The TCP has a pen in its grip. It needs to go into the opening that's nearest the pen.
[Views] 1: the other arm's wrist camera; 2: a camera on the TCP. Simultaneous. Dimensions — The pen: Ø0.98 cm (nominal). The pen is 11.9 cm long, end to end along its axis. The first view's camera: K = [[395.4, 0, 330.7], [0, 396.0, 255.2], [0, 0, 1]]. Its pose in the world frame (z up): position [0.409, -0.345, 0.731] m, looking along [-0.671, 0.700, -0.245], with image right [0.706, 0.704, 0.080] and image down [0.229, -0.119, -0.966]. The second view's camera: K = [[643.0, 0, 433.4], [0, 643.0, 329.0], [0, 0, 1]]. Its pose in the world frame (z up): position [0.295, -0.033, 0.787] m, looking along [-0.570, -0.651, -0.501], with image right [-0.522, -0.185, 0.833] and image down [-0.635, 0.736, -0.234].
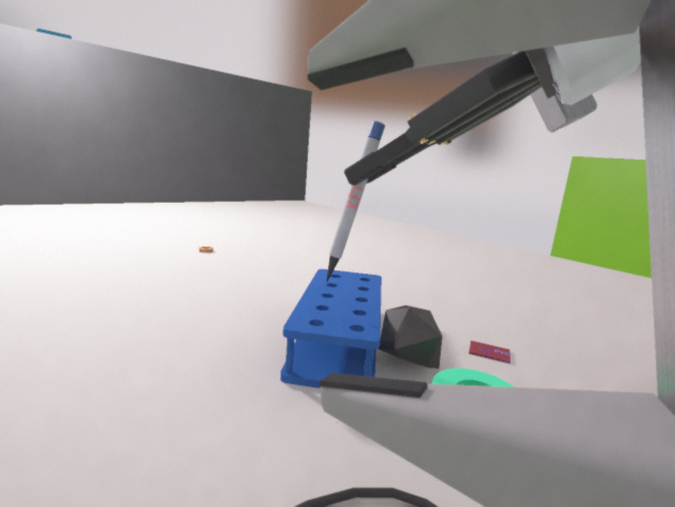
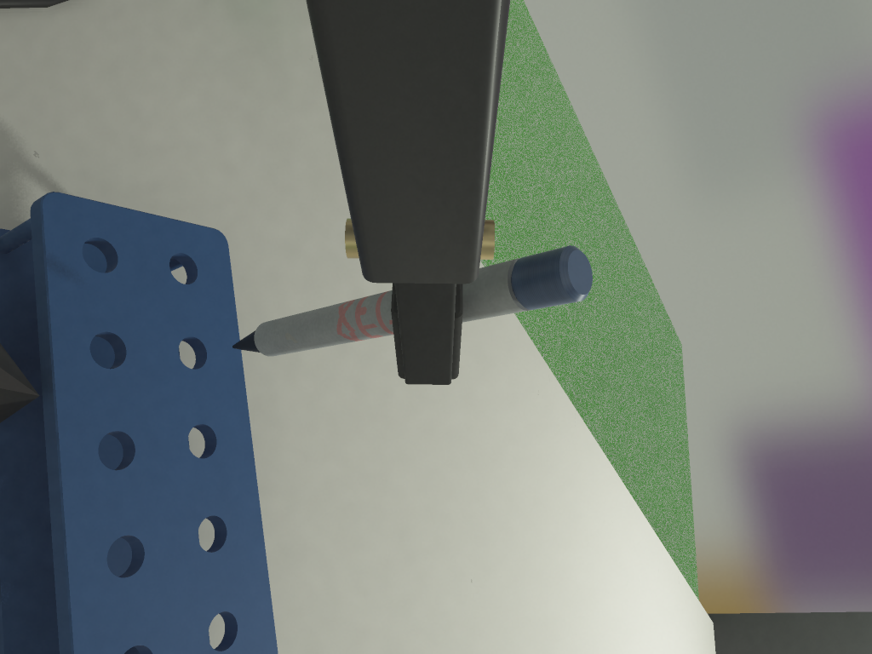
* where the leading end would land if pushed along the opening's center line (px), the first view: [324, 306]
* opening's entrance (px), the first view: [322, 308]
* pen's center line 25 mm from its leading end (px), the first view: [337, 249]
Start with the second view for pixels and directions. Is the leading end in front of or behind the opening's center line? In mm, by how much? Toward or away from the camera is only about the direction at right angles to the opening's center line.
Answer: 2 mm in front
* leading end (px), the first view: [326, 281]
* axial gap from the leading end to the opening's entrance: 20 mm
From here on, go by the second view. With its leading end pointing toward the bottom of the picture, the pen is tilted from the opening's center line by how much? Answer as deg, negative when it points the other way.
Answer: -3
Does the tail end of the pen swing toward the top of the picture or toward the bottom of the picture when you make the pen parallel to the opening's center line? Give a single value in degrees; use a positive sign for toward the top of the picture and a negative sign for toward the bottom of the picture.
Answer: 3
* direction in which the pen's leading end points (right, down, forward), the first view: [-0.31, 0.94, 0.15]
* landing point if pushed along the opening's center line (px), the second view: [190, 360]
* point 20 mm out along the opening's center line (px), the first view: [324, 282]
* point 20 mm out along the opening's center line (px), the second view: [235, 338]
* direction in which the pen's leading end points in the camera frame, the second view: [-0.71, 0.13, 0.69]
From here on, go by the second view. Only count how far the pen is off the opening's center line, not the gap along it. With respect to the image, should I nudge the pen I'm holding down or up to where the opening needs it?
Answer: up
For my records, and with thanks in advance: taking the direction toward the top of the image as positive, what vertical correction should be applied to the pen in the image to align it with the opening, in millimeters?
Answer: +2 mm
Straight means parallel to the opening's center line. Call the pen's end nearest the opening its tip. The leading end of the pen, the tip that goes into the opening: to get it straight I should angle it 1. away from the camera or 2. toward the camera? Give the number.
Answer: 2
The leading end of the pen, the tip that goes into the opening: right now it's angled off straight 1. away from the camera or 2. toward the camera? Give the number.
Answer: 1
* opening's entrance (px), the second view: [193, 352]
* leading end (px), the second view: [233, 346]
